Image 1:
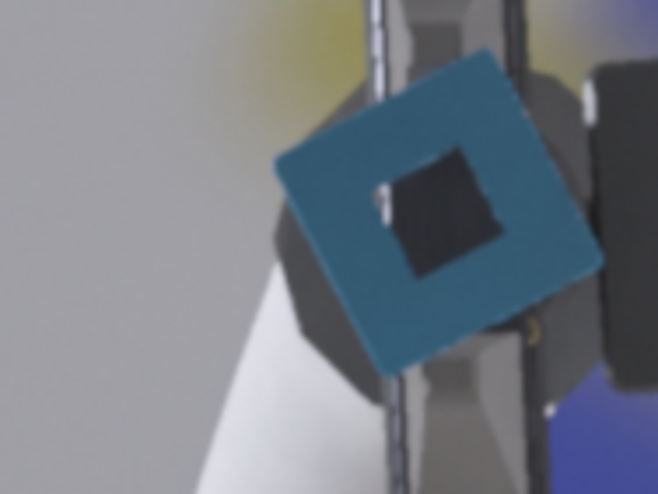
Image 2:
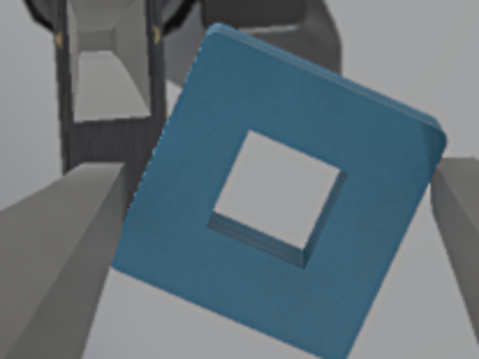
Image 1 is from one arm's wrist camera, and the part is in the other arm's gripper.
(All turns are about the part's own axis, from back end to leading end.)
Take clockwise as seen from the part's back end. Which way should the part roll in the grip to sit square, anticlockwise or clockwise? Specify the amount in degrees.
Anticlockwise, 25°

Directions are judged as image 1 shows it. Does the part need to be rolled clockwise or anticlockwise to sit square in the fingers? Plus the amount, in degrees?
Clockwise, 25°

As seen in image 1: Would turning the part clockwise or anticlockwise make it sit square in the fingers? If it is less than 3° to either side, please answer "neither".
Clockwise

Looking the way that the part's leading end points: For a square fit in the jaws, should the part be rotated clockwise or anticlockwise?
Anticlockwise
